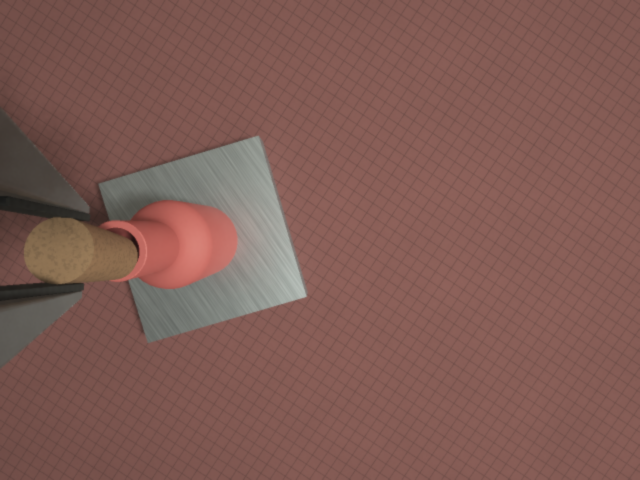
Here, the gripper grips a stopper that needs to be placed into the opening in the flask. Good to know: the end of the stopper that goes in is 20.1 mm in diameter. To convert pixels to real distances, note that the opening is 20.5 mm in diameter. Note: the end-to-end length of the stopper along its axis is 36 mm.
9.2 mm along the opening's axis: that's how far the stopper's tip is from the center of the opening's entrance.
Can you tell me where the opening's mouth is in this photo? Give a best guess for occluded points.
[116, 251]

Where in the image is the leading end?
[114, 257]

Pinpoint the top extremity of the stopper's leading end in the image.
[112, 235]

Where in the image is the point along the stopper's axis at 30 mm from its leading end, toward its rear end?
[71, 251]

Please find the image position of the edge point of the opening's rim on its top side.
[112, 227]

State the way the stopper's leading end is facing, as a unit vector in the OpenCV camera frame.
[-0.05, 0.11, 0.99]

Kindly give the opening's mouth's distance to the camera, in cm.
18.8 cm

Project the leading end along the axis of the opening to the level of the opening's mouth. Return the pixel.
[126, 255]

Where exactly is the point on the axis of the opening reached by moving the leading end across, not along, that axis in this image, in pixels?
[103, 252]

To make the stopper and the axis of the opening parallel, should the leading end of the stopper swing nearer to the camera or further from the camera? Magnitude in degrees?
Nearer, 5°

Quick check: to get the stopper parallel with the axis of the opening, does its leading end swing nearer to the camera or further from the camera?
Nearer

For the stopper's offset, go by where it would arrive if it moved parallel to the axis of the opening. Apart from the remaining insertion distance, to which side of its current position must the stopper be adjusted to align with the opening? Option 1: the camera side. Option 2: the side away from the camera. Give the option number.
2

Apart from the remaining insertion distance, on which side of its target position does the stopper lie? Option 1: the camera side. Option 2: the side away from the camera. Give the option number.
1

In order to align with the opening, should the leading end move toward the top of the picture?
Yes

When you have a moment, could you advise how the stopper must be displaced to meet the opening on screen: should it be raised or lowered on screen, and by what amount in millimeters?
Raised, 2.4 mm

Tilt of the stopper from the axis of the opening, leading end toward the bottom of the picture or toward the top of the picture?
Down
